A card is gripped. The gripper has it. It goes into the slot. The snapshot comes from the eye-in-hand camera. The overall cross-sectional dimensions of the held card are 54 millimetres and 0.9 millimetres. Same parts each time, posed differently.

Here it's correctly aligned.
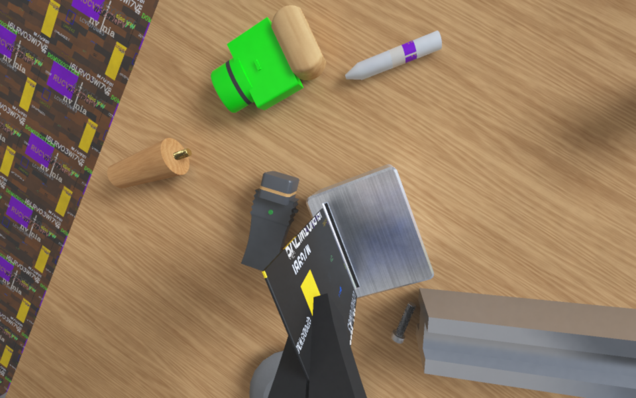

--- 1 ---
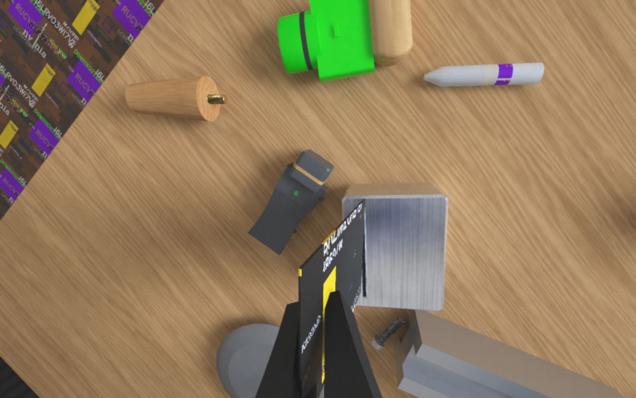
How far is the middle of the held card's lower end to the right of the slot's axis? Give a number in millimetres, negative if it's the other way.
-1.1
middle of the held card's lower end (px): [362, 247]

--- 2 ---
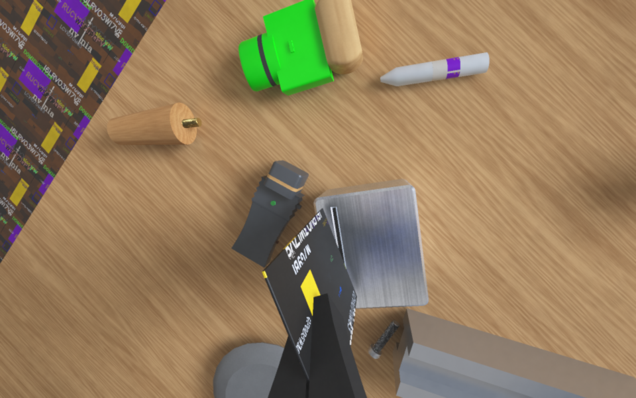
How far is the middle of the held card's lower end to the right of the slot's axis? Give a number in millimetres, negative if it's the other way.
-1.2
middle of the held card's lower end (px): [339, 252]

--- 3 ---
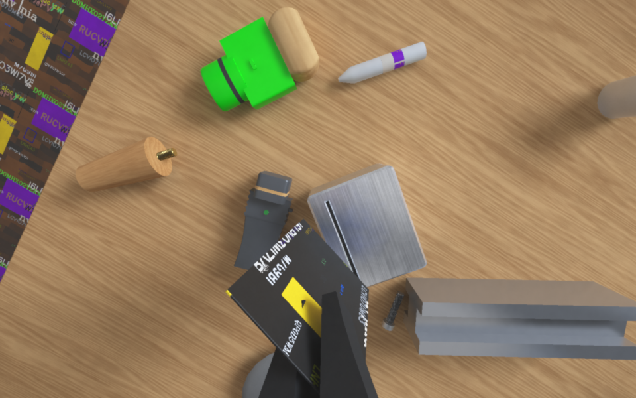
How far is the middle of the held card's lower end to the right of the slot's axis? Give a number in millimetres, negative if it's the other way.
-5.5
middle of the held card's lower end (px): [335, 254]

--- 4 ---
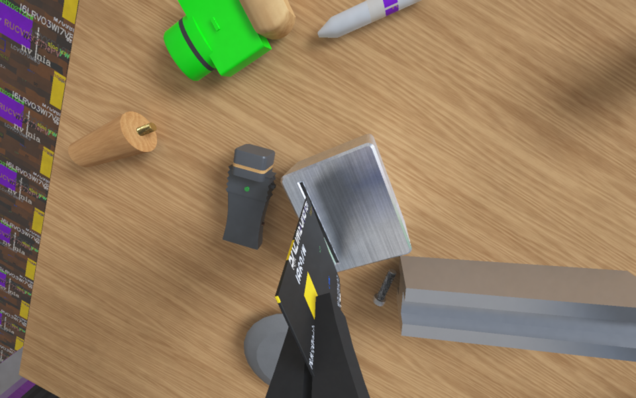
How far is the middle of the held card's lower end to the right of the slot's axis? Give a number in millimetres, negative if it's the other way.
4.9
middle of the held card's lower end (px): [323, 239]

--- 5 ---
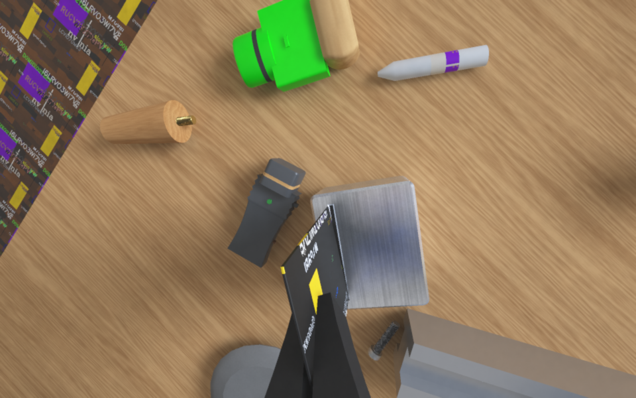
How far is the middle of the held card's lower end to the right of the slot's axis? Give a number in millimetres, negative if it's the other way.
-0.6
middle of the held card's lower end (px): [338, 253]

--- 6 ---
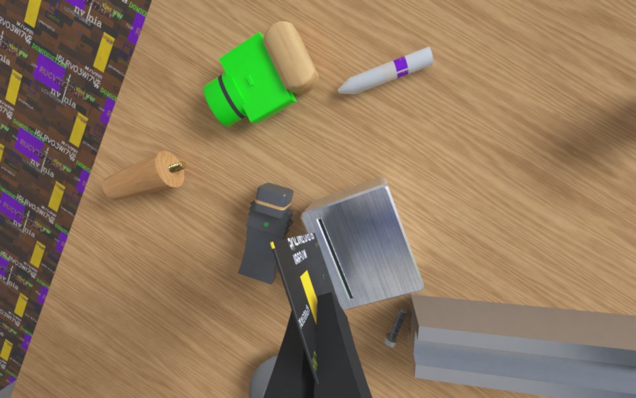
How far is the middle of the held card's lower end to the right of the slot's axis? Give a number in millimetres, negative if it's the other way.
-0.2
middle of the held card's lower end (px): [329, 278]

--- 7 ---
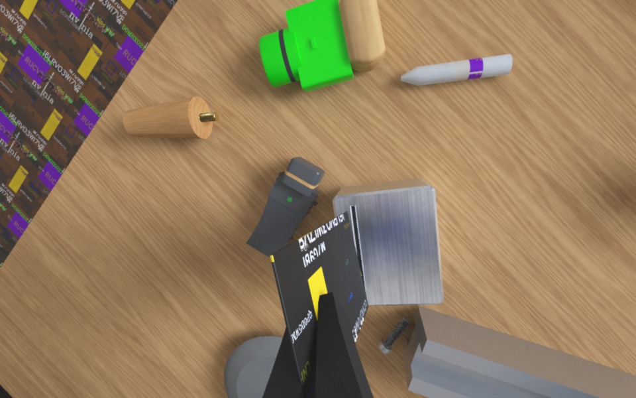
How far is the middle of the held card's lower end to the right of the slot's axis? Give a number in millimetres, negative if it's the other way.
-0.2
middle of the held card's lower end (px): [357, 259]
